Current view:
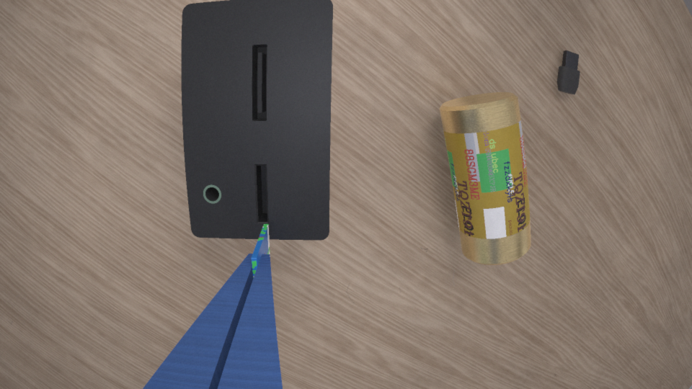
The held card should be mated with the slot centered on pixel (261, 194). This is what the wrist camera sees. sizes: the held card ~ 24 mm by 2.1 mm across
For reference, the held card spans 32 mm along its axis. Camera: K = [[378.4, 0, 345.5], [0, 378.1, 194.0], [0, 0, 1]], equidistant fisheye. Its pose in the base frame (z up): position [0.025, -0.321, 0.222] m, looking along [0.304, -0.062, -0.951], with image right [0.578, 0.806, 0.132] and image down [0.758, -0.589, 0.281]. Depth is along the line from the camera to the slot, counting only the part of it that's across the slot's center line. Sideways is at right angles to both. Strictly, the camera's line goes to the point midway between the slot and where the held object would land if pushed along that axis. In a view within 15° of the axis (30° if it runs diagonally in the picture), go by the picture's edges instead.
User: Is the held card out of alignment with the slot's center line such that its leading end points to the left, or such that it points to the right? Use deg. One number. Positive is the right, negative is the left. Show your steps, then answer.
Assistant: Leading end at (267, 247)
10 mm back along its center line: (264, 258)
If it were straight, that would be at (264, 257)
The difference has a component of 0.5 px to the right
At about 2.28 px/mm, that's 0.5 / 2.28 = 0.2 mm
Its back end leans asin(0.2 / 10) = 1° that way, so its leading end points to the left
Final answer: -1
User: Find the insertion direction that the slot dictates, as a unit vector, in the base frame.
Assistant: [0.05, 0.07, -1.00]
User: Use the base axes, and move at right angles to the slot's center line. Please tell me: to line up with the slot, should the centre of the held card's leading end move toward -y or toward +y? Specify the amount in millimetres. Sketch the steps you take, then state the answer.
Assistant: Move to the right ≈ -12.3 mm, along [0.88, 0.46, 0.08]
Move further from the camera ≈ -21.8 mm, along [0.47, -0.88, -0.04]
y: -12.3 × 0.46 + -21.8 × -0.88 = 13.5 mm
Final answer: 13.5 mm +y
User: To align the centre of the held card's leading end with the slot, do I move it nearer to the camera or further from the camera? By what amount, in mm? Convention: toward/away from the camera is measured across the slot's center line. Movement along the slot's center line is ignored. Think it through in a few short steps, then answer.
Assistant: Leading end at (267, 247), slot at (261, 194)
Gap along the axis ≈ 1.6 mm
Pushed straight in, it lands at (268, 246)
Its miss has a component of 44.2 px further from the camera
Scale that way ≈ 2.03 px/mm
Offset = 44.2 / 2.03 = 21.8 mm
Final answer: 21.8 mm nearer
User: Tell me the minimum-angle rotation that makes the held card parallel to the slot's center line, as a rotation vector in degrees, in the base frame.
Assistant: [-2, -2, 0]
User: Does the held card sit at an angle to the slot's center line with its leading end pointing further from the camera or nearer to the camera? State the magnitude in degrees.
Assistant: 2° nearer
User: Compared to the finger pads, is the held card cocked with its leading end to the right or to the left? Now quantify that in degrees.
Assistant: 0°
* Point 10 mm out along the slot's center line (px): (257, 201)
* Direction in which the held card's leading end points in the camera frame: [-0.05, -0.33, 0.94]
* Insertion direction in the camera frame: [-0.05, -0.28, 0.96]
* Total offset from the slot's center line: 25.0 mm
